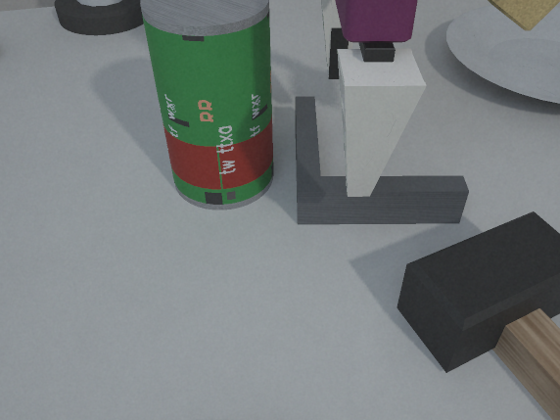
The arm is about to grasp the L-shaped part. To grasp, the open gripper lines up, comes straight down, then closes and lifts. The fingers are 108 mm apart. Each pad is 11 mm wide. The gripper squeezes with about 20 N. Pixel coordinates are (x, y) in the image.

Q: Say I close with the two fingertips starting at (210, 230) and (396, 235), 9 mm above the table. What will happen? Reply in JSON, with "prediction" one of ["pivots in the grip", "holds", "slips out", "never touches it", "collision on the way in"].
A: {"prediction": "never touches it"}
